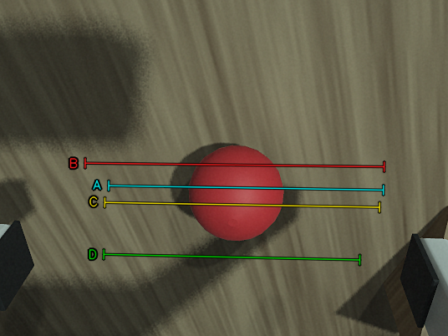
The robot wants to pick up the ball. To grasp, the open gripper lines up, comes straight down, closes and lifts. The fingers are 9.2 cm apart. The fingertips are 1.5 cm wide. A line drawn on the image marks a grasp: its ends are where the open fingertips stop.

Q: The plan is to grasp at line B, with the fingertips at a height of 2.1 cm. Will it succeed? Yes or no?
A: No
